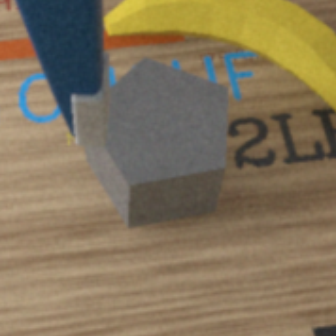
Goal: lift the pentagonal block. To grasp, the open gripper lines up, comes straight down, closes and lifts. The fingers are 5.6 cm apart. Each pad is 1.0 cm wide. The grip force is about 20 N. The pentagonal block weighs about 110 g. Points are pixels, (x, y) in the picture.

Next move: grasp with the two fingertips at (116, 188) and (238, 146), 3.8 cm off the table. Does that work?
Yes
